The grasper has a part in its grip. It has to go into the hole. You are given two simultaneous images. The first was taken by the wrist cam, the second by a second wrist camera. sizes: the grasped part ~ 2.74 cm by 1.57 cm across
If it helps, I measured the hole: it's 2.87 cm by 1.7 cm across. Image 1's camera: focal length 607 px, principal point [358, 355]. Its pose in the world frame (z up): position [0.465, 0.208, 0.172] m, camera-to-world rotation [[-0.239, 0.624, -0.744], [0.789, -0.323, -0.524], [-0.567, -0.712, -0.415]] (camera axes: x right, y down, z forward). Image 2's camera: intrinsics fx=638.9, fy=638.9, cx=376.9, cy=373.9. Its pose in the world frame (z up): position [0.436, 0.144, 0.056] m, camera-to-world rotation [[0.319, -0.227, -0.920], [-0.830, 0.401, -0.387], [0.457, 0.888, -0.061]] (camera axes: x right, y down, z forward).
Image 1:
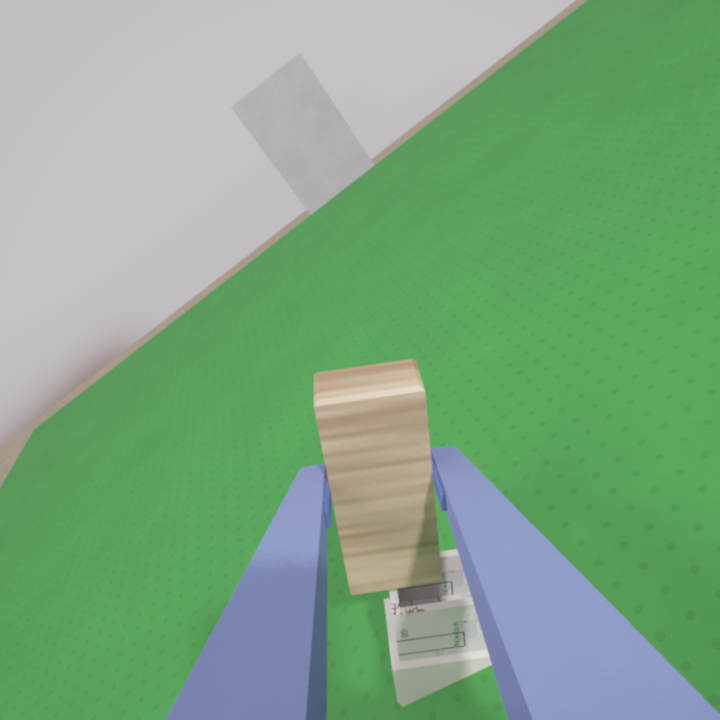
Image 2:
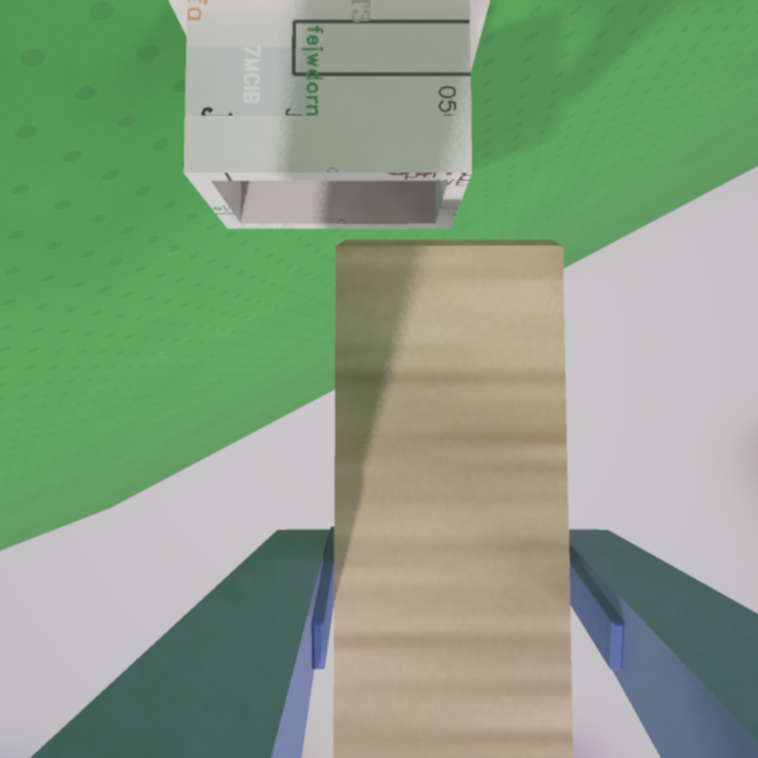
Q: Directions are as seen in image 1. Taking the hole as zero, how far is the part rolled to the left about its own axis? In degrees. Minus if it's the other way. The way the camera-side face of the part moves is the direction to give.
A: 0
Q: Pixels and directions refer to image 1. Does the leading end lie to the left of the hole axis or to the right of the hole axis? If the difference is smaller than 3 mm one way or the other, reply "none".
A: left
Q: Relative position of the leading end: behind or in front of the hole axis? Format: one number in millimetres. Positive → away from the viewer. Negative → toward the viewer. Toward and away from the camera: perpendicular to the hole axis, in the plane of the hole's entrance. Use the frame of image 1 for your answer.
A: -1.1
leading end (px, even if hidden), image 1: [394, 570]
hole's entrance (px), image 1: [441, 578]
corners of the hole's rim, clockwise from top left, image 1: [393, 564], [480, 551], [494, 594], [399, 607]
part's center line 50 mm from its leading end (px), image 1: [375, 439]
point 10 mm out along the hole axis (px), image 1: [439, 555]
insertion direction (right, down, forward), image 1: [0.13, 0.87, 0.47]
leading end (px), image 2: [442, 253]
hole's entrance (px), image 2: [334, 204]
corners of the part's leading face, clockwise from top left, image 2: [344, 239], [551, 239], [525, 265], [349, 265]
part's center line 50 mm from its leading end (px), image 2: [445, 640]
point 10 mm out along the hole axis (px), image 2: [333, 277]
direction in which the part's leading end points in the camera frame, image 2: [0.00, -1.00, 0.07]
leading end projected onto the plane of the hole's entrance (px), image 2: [442, 203]
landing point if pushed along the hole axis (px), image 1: [396, 585]
